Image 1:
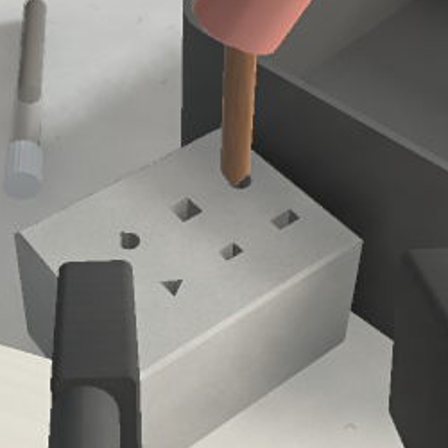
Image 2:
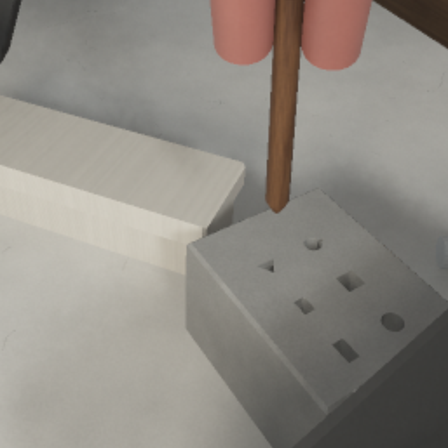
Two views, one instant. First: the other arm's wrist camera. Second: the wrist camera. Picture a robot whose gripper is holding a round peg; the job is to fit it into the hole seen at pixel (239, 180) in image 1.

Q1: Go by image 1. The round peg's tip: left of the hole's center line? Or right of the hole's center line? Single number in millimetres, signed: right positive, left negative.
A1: -1.1

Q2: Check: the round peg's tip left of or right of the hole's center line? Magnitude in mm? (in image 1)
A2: Left, 1.1 mm

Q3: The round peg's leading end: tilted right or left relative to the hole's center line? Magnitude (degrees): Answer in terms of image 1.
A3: 0°

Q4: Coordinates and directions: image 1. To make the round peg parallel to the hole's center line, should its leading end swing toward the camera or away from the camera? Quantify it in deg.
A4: Toward, 2°

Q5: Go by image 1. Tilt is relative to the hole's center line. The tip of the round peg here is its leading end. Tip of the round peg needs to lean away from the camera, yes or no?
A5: No

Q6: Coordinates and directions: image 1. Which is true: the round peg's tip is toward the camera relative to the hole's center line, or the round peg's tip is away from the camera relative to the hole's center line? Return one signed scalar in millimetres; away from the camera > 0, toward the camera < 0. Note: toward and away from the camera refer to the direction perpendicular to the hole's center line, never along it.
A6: -35.9

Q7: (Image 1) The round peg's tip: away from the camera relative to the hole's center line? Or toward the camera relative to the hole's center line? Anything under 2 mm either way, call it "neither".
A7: Toward
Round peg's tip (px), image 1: (234, 181)
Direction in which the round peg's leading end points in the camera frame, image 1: [0.05, 0.77, 0.64]
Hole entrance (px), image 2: (392, 322)
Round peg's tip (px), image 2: (276, 210)
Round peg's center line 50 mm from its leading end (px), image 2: (287, 38)
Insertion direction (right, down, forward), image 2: [-0.06, 0.83, 0.55]
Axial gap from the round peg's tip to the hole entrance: 34.6 mm
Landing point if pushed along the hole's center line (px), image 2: (267, 299)
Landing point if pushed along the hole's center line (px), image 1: (228, 286)

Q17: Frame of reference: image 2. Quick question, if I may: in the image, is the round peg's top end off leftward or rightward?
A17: It is off 2° leftward.

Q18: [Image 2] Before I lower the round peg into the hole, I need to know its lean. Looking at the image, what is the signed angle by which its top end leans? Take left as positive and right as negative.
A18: 2°
